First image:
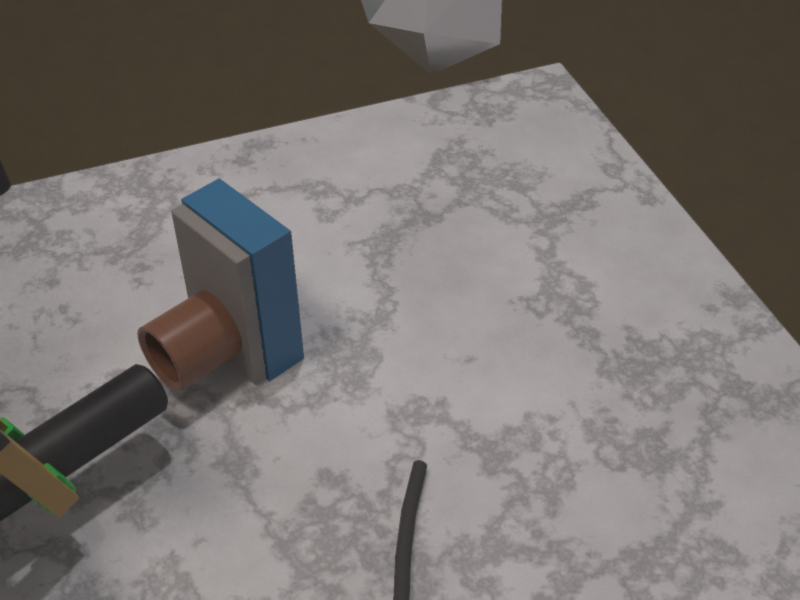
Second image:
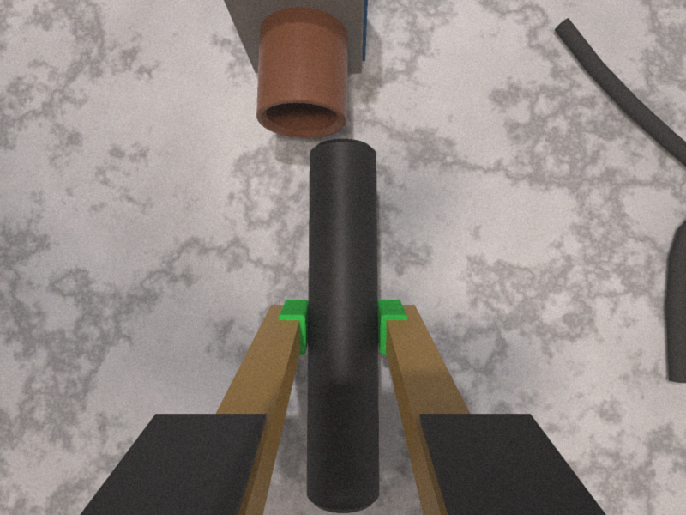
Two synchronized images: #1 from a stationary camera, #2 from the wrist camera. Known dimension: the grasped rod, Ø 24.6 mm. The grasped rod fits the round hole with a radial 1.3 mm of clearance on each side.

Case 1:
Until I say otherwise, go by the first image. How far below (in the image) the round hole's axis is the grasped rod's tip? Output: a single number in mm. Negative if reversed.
8

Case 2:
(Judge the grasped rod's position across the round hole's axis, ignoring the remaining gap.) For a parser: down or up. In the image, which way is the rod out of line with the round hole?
down

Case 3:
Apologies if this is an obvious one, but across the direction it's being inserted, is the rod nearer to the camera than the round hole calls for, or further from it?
nearer

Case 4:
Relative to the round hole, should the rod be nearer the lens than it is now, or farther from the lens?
Farther

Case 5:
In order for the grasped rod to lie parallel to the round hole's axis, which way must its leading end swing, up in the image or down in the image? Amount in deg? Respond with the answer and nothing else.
Down, 0.7 degrees
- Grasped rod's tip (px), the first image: [153, 385]
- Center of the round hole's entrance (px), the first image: [159, 359]
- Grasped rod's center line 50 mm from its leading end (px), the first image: [57, 448]
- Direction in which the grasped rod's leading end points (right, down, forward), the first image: [0.71, -0.50, 0.50]
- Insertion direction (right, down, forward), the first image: [0.72, -0.49, 0.49]
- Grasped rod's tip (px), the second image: [342, 149]
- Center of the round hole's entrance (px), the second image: [301, 121]
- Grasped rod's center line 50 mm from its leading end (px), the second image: [342, 285]
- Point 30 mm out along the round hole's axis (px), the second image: [299, 197]
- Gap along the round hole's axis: 13 mm
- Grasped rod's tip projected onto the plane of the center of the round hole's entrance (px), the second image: [343, 114]
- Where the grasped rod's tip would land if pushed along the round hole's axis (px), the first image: [178, 369]
